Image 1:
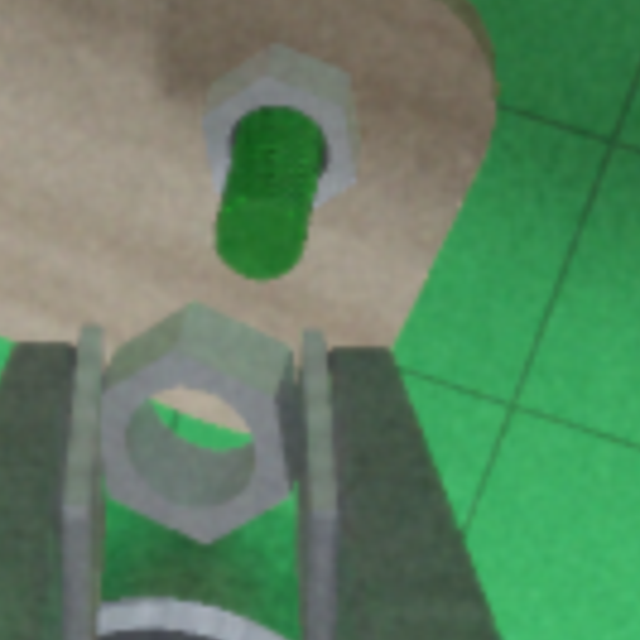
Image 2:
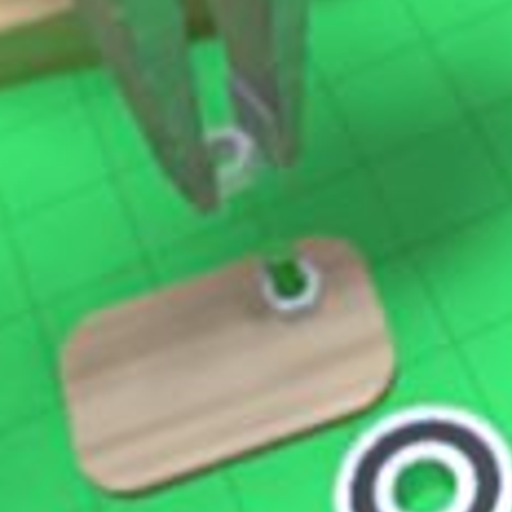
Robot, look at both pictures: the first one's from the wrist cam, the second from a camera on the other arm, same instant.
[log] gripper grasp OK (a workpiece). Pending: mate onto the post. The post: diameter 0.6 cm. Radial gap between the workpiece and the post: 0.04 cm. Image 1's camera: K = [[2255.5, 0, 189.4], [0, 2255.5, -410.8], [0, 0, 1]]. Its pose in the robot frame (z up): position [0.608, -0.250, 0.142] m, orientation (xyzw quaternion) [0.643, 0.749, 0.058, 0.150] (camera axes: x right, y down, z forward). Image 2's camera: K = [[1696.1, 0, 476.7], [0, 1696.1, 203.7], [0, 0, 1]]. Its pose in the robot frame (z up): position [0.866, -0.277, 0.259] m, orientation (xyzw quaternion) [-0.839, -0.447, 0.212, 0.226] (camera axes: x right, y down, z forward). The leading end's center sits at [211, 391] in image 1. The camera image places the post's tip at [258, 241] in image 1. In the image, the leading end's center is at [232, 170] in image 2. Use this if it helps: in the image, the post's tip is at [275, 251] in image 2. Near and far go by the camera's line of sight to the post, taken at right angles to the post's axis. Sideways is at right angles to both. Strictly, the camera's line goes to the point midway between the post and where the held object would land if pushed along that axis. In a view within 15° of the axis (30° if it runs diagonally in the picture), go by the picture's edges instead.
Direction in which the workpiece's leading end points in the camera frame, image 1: [0.22, -0.23, 0.95]
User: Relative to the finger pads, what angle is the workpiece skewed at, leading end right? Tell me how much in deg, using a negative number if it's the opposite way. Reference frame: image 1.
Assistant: 12
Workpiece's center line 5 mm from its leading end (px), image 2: [221, 152]
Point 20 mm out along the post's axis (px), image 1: [213, 448]
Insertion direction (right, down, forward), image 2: [0.15, 0.57, 0.81]
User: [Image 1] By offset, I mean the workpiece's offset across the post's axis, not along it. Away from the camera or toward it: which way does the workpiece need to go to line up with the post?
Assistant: away
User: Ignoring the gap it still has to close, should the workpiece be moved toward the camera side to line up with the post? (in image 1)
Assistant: No
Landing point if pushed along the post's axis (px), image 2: [263, 238]
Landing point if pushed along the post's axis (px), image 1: [258, 186]
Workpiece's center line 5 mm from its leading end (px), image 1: [190, 447]
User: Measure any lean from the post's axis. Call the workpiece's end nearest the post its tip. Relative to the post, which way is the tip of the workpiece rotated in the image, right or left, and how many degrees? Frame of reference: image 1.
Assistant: Right, 5 degrees
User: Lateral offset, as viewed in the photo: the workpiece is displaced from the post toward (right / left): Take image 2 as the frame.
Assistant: Left
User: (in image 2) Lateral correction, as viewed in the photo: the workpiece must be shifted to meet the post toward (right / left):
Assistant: Right
